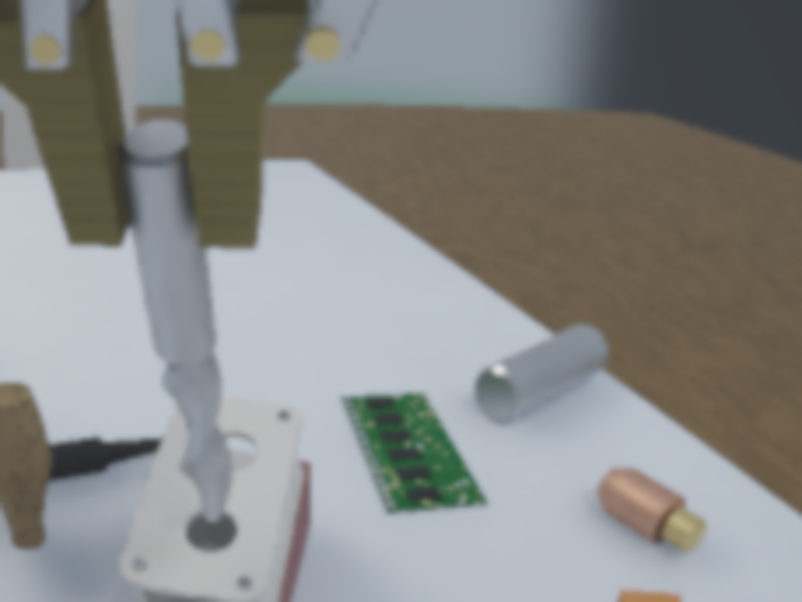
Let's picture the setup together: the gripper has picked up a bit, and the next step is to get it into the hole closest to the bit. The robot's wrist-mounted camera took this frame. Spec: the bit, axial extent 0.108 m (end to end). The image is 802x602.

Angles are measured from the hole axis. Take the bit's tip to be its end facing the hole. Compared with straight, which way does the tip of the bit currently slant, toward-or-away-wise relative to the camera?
Away from the camera
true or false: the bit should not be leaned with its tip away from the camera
true
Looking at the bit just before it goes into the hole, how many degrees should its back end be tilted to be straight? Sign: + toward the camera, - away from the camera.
-4°
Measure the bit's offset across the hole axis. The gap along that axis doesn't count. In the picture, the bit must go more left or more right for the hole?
More left
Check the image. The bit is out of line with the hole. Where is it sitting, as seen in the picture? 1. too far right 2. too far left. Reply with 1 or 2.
1
